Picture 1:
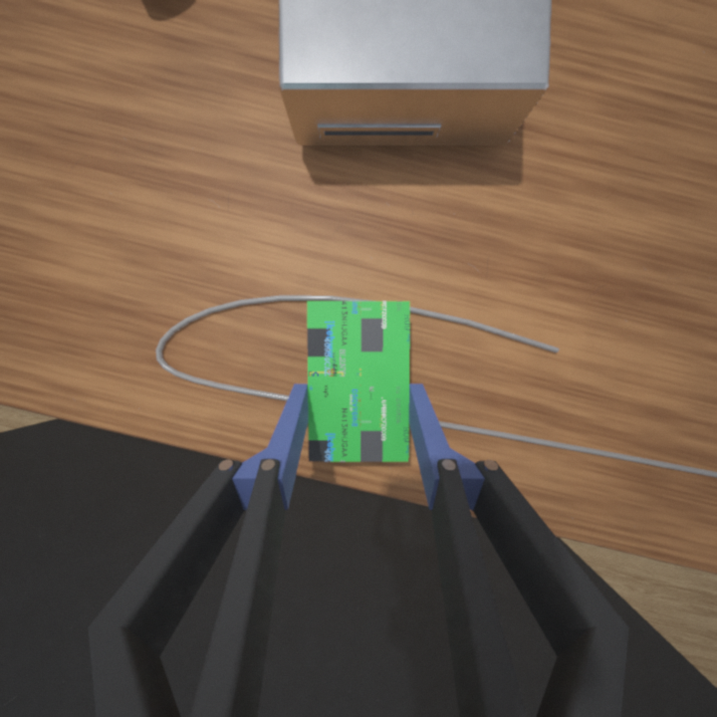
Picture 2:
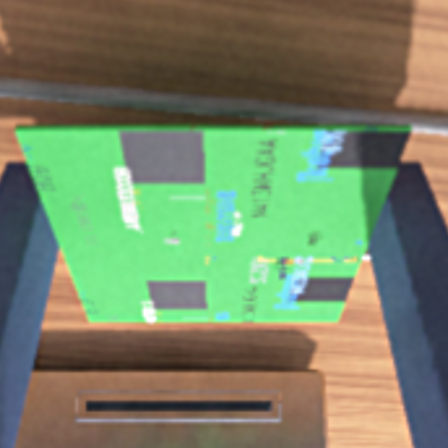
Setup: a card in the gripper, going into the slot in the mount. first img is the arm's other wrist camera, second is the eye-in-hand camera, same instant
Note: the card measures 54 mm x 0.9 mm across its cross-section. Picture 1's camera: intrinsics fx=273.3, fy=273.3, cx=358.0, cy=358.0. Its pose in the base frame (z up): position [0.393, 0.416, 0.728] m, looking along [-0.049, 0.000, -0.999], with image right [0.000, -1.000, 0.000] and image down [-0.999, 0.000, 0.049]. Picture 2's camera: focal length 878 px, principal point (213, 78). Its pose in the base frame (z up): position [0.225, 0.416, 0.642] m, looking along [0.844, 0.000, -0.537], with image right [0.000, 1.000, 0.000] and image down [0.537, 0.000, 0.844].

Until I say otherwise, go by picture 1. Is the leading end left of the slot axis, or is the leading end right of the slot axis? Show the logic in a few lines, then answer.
Leading end at (358, 301), slot at (378, 133)
Gap along the axis ≈ 85.6 mm
Pushed straight in, it lands at (358, 132)
Its miss has a component of 20.4 px left
Scale that way ≈ 1.95 px/mm
Offset = 20.4 / 1.95 = 10.5 mm
Answer: Left
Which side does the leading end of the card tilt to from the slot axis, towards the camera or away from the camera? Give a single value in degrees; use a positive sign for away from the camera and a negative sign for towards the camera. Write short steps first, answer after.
If it were straight, the card would be seen about 81° from end-on
It's seen about 81° from end-on
Its rear end leans 81 - 81 = 0°
Answer: 0
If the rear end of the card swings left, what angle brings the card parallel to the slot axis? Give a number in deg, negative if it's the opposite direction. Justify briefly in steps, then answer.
Leading end at (358, 301)
50 mm back along its center line: (358, 395)
If it were straight, that would be at (358, 395)
The difference has a component of 0.0 px left
At about 1.87 px/mm, that's 0.0 / 1.87 = 0.0 mm
Its rear end leans asin(0.0 / 50) = 0° that way
Answer: 0
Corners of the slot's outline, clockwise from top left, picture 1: (323, 130), (434, 130), (432, 135), (324, 135)
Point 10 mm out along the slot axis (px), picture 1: (378, 153)
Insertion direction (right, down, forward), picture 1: [0.00, -1.00, -0.05]
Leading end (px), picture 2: (213, 321)
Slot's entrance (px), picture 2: (178, 405)
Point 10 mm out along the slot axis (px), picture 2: (177, 398)
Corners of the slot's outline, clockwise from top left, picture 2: (86, 400), (271, 400), (272, 411), (85, 411)
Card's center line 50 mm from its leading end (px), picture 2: (213, 231)
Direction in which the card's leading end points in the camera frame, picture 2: [0.00, 0.54, 0.84]
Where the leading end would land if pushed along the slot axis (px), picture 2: (213, 408)
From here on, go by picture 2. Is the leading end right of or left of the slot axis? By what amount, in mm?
Right, 10.5 mm
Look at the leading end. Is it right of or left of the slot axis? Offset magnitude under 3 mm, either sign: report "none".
Right
